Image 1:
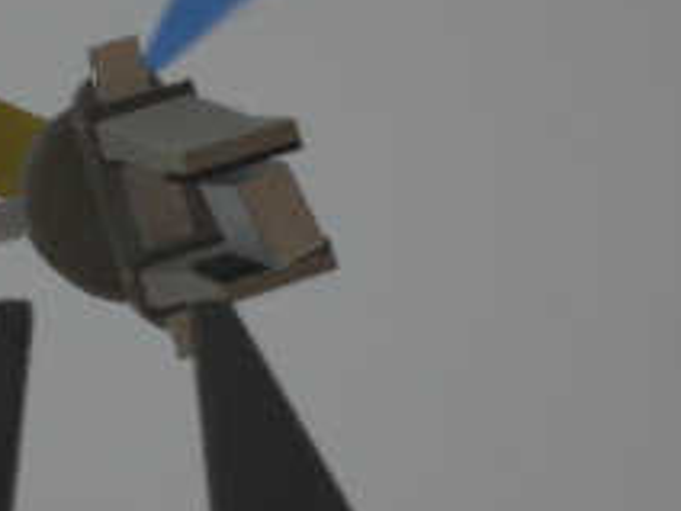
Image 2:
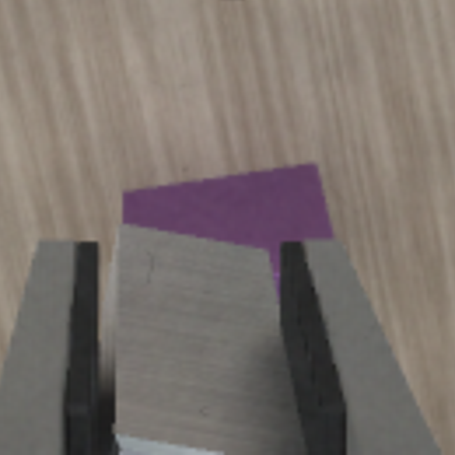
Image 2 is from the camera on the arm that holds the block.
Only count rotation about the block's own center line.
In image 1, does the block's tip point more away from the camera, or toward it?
toward

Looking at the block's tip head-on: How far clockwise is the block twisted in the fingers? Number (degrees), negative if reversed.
-10

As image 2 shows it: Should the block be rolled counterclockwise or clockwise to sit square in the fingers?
counterclockwise

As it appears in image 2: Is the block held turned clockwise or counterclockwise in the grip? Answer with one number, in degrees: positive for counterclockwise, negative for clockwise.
-10

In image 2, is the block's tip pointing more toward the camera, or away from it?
away
